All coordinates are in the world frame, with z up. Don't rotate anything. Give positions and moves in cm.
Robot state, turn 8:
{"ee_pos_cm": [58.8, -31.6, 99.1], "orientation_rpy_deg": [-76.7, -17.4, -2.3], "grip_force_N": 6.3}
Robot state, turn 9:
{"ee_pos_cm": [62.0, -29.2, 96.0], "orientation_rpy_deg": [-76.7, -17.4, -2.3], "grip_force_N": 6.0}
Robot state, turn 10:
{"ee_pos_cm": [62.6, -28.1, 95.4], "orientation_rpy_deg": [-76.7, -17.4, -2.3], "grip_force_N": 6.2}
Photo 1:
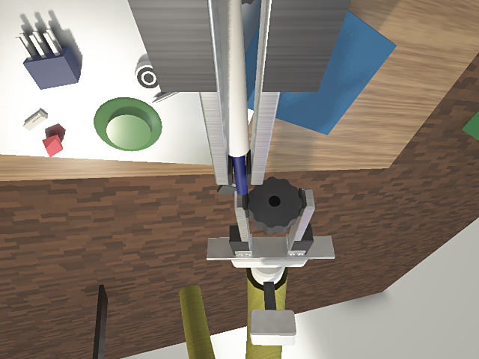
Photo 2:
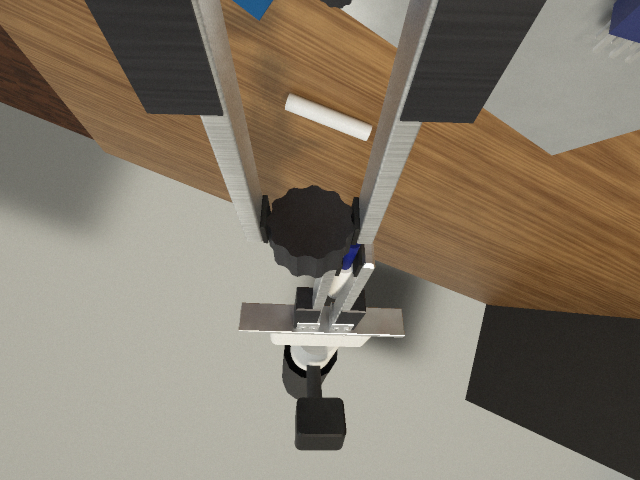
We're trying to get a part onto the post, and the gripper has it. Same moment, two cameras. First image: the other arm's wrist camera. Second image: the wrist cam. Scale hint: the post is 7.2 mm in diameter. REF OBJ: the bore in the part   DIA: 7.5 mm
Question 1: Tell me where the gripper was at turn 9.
[62.0, -29.2, 96.0]

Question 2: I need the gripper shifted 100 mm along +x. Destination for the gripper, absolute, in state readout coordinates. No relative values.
[72.6, -28.1, 95.4]
